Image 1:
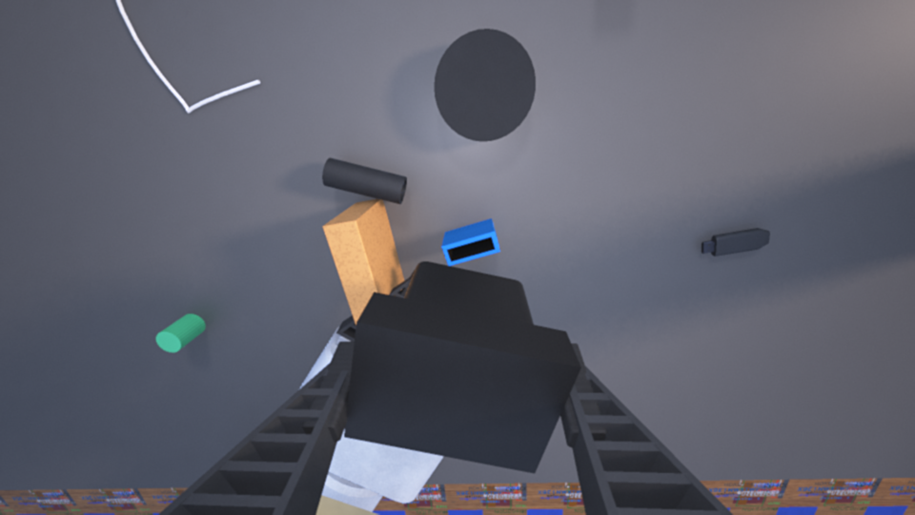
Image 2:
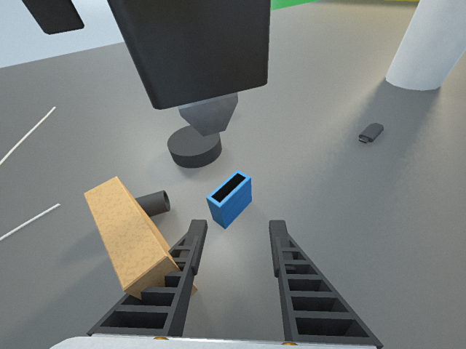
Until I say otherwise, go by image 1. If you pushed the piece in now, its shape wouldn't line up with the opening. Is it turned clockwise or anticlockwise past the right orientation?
It's turned clockwise past it.
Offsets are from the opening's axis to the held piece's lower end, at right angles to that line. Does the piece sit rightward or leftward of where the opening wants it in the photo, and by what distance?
Leftward, 3.6 mm
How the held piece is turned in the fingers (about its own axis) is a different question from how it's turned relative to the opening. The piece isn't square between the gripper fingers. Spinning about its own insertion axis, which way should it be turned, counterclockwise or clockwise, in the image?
counterclockwise
